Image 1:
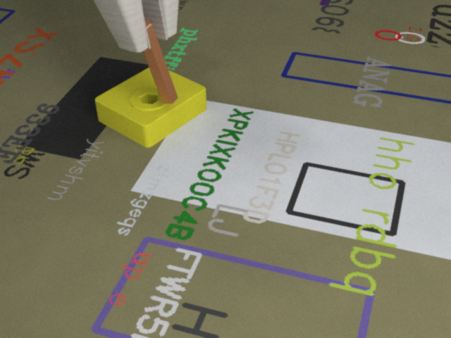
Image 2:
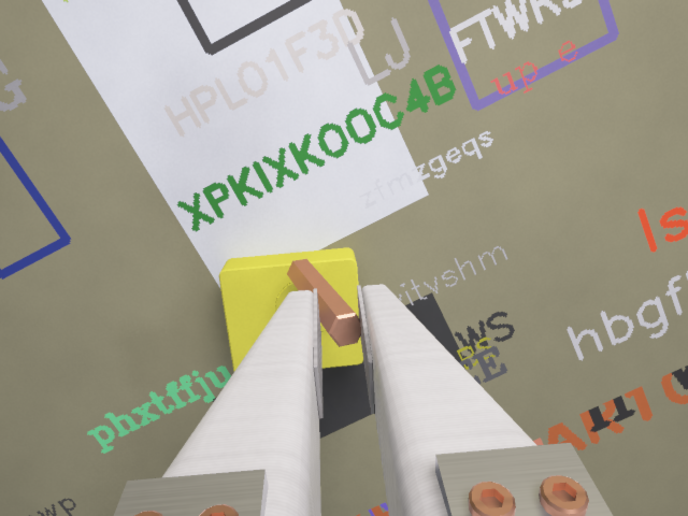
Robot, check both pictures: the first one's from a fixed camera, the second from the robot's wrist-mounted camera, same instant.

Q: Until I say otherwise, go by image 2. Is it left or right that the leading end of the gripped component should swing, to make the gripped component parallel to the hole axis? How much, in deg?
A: right, 15°
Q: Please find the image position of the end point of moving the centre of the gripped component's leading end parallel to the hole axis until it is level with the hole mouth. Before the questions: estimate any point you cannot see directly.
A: [300, 265]
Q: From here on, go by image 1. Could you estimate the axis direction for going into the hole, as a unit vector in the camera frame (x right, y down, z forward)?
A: [0.01, 0.77, 0.64]
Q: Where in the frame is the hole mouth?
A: [149, 97]
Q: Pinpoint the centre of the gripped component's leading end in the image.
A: [169, 98]
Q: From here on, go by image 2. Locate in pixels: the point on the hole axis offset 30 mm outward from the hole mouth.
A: [304, 347]
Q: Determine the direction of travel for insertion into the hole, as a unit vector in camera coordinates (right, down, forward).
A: [-0.05, -0.28, 0.96]
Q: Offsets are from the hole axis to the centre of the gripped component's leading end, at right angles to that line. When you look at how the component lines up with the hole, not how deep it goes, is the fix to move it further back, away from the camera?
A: Yes
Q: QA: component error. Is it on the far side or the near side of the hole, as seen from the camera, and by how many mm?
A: Near side, 15.3 mm
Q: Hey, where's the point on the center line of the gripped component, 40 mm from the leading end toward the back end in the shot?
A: [336, 317]
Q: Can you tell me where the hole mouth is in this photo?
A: [306, 308]
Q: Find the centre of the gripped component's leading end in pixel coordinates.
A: [300, 271]
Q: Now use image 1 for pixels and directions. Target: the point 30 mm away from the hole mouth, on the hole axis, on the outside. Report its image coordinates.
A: [143, 47]
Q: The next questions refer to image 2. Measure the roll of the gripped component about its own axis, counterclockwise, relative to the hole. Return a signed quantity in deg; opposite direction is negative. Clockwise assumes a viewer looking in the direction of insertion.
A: -1
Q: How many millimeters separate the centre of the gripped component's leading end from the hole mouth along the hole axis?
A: 5.8 mm
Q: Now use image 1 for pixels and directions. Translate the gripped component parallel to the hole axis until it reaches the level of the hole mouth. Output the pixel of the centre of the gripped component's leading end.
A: [170, 108]
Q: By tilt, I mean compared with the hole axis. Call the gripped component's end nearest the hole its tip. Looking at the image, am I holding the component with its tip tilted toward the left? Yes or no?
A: No
